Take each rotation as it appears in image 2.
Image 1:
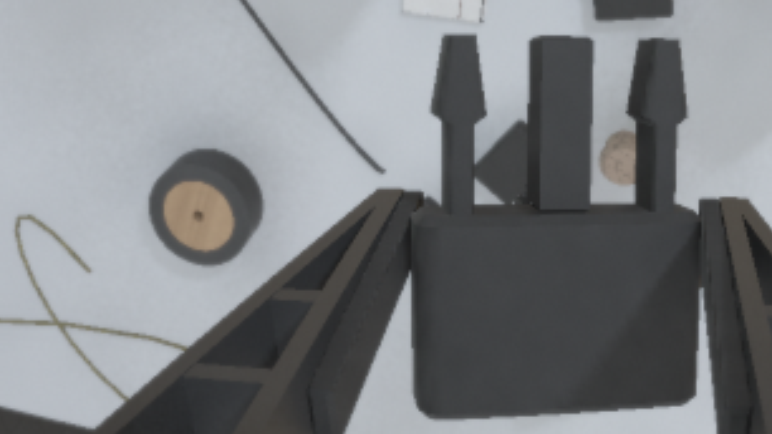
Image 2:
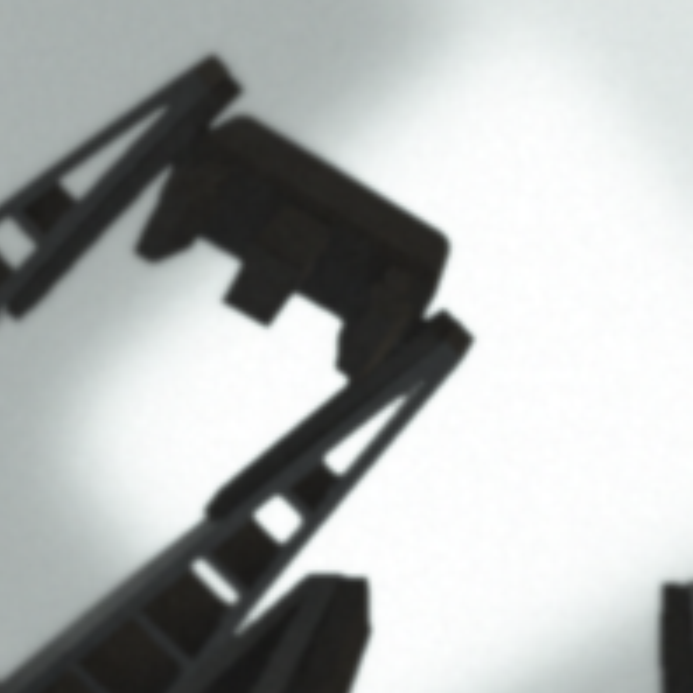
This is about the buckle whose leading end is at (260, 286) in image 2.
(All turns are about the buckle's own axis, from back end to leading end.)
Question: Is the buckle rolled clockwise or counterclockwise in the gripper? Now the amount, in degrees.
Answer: Counterclockwise, 17°
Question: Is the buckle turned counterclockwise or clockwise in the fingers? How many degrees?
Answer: Counterclockwise, 17°
